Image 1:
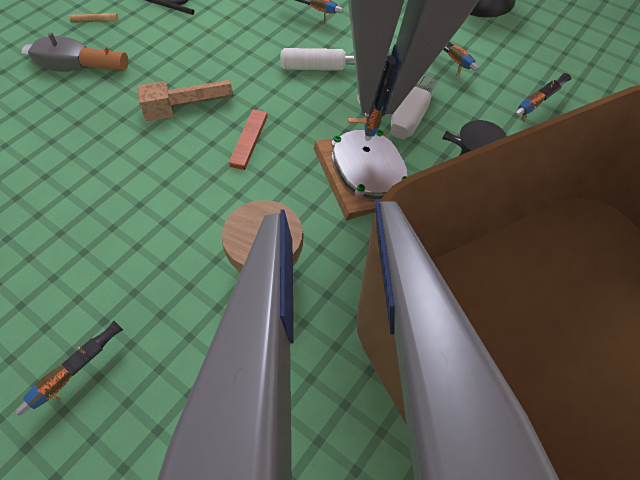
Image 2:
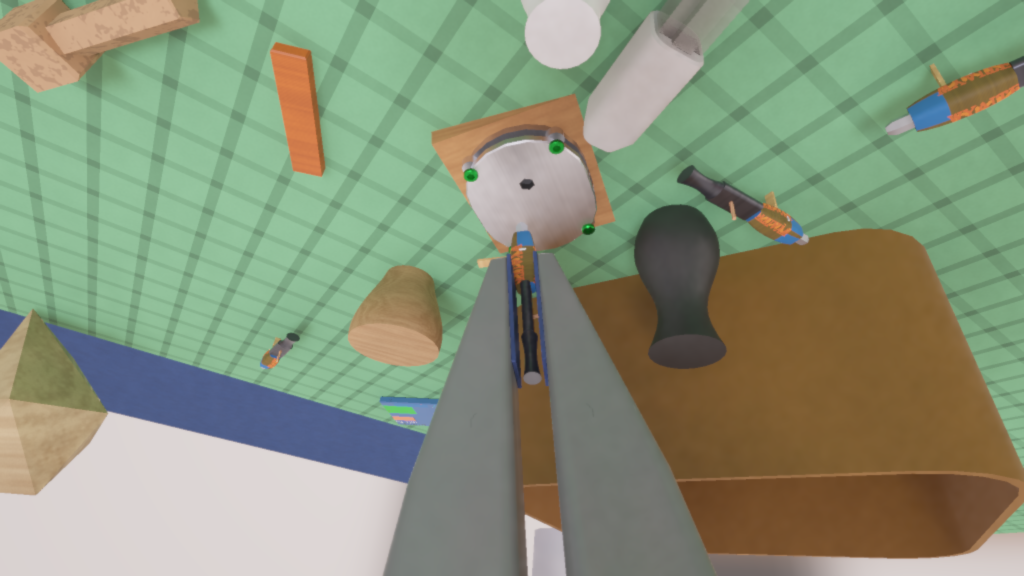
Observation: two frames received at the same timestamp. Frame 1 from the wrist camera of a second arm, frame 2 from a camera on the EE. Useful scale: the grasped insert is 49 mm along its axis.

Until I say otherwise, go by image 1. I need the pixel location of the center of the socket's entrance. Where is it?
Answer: (366, 149)

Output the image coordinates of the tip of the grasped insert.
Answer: (367, 139)

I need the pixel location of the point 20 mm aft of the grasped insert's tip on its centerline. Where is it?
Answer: (376, 109)

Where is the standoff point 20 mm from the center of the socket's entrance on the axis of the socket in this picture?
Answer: (374, 121)

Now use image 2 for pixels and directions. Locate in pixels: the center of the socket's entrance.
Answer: (527, 184)

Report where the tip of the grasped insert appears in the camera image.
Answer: (521, 224)

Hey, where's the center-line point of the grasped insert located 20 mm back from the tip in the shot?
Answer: (525, 279)

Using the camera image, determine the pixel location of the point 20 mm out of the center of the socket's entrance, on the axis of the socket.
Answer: (531, 235)

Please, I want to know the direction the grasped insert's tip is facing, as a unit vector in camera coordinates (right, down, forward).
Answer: [-0.04, -0.80, 0.60]

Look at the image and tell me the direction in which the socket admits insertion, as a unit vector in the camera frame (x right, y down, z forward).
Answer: [-0.04, -0.80, 0.60]

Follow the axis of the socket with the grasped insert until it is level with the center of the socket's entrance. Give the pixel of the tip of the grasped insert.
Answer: (519, 196)

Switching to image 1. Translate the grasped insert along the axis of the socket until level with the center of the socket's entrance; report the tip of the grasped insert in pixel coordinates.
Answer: (362, 155)

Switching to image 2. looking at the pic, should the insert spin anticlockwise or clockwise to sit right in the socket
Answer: anticlockwise

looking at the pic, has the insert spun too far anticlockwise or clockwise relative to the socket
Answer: clockwise

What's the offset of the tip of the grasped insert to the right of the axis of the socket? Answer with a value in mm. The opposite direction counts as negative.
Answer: -2.5

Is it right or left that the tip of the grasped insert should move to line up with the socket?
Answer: Right

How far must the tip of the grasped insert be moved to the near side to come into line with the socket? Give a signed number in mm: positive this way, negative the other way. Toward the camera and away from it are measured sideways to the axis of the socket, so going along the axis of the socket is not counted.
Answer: 4.6

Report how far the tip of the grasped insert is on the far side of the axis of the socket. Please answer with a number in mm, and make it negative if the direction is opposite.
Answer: 4.6

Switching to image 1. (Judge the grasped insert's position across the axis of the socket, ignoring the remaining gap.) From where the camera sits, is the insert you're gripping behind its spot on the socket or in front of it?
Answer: In front

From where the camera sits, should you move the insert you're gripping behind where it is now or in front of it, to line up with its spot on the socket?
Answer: Behind
